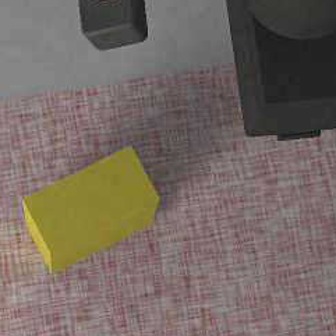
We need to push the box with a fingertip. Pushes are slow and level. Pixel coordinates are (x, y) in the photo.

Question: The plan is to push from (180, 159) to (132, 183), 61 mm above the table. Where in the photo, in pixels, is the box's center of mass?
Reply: (89, 212)

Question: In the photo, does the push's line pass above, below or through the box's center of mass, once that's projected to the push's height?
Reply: Through it

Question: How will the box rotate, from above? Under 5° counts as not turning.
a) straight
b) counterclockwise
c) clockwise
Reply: a
